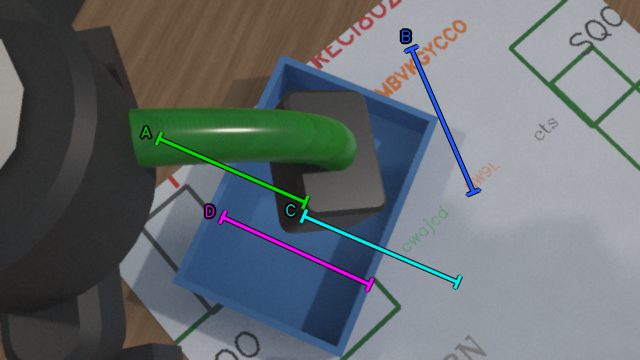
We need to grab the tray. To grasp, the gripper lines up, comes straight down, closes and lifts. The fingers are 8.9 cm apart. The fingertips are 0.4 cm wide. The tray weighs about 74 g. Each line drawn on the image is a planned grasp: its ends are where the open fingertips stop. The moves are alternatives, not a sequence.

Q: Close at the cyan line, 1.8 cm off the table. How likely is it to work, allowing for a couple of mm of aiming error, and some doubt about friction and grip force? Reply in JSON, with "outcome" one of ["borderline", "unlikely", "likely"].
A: {"outcome": "likely"}

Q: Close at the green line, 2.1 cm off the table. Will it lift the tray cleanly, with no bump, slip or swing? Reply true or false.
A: true
